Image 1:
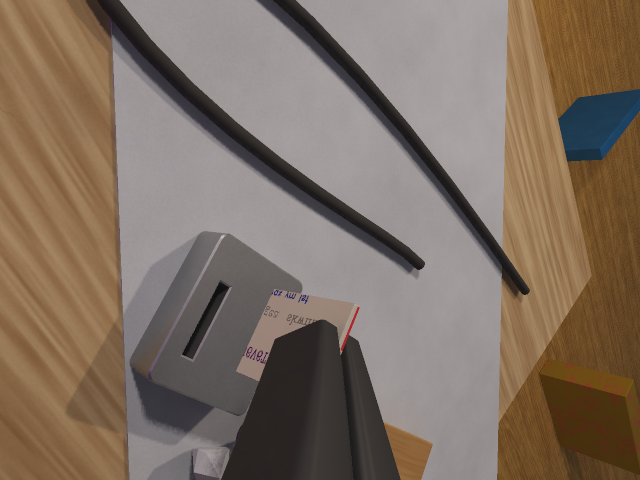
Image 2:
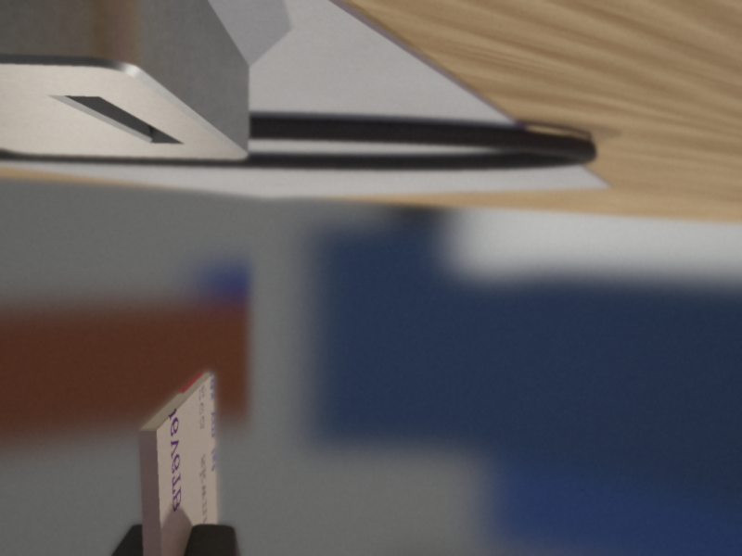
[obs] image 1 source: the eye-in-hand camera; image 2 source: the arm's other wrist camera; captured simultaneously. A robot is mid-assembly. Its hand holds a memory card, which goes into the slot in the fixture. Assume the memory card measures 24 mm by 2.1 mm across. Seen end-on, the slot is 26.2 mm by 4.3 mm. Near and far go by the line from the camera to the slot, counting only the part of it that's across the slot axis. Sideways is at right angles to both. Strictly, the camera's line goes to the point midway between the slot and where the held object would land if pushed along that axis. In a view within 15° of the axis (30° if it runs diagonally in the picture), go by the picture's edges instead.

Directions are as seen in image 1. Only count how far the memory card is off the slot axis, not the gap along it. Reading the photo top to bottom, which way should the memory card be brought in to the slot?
Toward the bottom
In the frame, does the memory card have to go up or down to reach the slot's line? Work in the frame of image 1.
It has to go down in the frame.
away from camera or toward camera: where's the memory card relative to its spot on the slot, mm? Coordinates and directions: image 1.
toward camera, 5.9 mm
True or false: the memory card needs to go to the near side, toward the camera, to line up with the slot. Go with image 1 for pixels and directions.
False
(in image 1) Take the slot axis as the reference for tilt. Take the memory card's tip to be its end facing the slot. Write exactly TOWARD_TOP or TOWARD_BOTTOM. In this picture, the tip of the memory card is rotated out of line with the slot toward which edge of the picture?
TOWARD_BOTTOM
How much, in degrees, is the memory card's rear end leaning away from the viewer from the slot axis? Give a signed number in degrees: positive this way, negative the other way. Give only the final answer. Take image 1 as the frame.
-1
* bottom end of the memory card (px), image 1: [257, 330]
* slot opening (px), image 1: [207, 320]
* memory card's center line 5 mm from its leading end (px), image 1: [268, 333]
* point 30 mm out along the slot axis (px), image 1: [258, 340]
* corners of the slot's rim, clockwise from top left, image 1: [220, 281], [230, 287], [193, 359], [182, 355]
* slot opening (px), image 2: [129, 124]
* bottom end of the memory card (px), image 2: [181, 395]
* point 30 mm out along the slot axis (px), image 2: [131, 354]
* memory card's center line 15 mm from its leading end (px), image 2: [185, 500]
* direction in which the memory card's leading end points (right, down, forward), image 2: [0.00, -1.00, -0.10]
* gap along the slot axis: 35.9 mm
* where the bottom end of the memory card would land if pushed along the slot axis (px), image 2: [181, 128]
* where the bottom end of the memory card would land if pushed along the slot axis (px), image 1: [195, 308]
